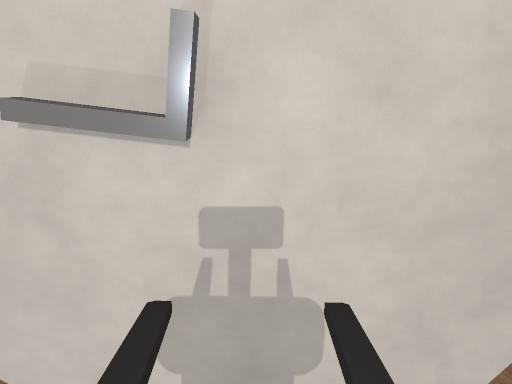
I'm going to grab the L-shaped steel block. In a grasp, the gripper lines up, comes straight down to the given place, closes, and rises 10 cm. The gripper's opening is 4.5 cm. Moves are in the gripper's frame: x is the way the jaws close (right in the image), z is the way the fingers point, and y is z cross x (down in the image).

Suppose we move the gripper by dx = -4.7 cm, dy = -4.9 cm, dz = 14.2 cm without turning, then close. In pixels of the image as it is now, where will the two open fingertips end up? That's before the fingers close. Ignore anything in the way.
(141, 107) and (212, 109)

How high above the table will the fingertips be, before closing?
3.0 cm

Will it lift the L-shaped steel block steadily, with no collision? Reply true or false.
false

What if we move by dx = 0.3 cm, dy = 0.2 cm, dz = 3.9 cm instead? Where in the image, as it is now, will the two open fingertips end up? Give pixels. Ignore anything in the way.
(200, 254) and (313, 256)

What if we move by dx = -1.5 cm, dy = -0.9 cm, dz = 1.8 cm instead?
(136, 251) and (270, 252)

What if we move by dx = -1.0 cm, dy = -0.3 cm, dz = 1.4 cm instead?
(149, 273) and (285, 274)

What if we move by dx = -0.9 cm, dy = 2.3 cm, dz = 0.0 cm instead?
(145, 370) and (290, 371)

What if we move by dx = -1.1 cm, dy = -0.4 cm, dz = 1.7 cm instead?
(148, 267) and (282, 269)

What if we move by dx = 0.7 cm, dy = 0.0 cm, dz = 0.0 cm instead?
(196, 306) and (348, 308)

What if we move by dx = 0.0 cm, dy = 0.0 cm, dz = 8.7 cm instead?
(207, 209) and (292, 211)

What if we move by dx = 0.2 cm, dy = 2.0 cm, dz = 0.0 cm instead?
(180, 361) and (325, 362)
